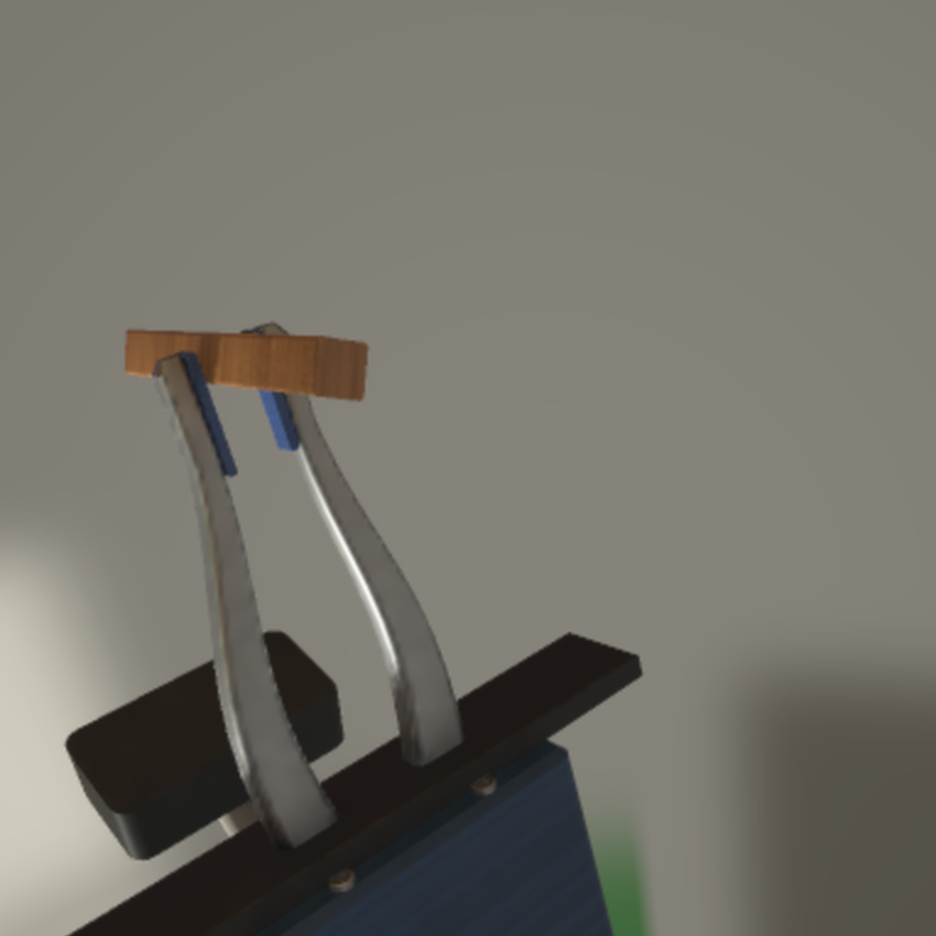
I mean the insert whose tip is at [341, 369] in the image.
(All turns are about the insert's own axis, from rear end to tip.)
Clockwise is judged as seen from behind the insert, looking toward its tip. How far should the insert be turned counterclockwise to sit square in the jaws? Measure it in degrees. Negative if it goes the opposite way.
-24.6
